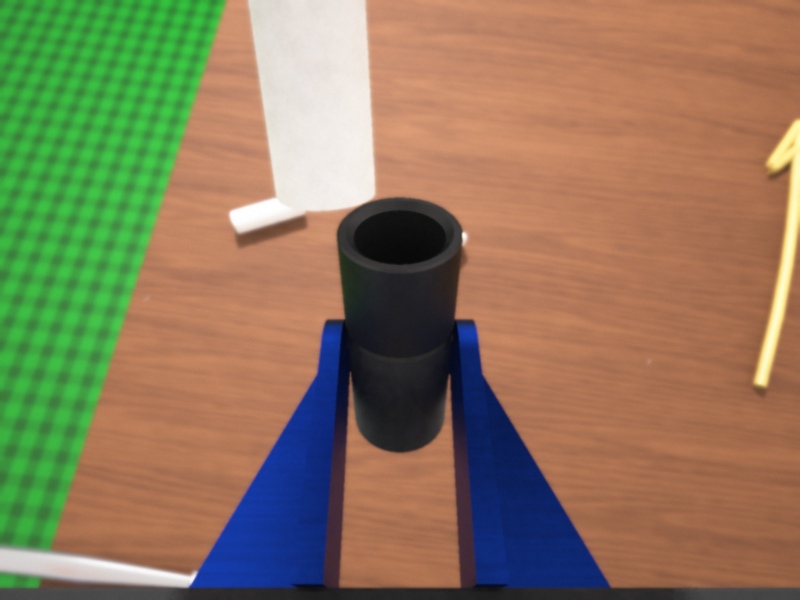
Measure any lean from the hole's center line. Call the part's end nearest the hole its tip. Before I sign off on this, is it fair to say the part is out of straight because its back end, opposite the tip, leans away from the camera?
Yes
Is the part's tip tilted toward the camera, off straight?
Yes.
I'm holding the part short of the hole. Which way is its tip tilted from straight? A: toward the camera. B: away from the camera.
A
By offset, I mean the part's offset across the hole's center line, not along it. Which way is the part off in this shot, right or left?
It's off to the left.
